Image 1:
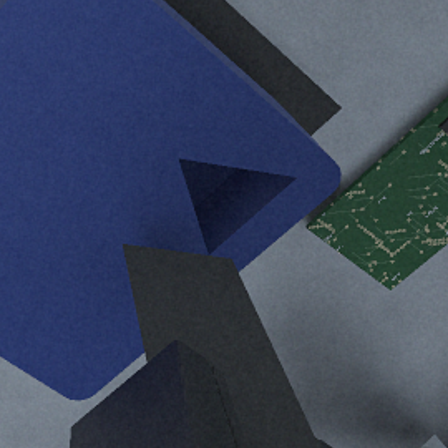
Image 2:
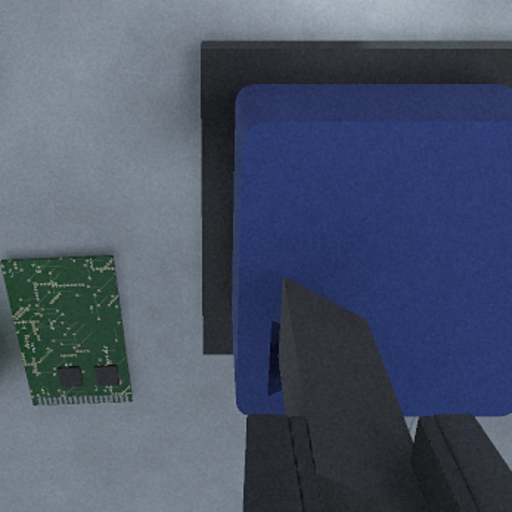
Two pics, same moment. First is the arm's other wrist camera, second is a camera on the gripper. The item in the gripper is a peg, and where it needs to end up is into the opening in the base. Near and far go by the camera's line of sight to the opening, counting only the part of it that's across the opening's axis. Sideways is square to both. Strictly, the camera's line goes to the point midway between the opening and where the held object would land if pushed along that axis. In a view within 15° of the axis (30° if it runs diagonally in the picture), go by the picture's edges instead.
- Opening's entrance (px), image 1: (227, 198)
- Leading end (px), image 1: (169, 276)
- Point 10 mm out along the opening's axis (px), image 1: (242, 225)
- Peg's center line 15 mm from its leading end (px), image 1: (185, 331)
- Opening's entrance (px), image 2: (297, 359)
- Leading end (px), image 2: (309, 318)
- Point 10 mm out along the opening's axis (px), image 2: (303, 389)
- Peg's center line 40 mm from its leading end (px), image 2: (344, 475)
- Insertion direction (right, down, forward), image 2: [0.00, -0.37, 0.93]
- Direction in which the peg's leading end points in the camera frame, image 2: [0.03, -0.36, 0.93]
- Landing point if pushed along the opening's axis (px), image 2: (304, 299)
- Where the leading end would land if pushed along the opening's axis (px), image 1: (162, 255)
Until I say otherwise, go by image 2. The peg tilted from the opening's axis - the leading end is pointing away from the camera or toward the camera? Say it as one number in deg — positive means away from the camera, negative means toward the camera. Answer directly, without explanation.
1.2
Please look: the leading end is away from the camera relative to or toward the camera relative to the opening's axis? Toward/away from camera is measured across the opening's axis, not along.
Toward
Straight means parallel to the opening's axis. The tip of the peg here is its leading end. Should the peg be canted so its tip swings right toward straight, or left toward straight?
Left
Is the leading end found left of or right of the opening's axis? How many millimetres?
Right, 5 mm
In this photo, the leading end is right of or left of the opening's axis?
Right
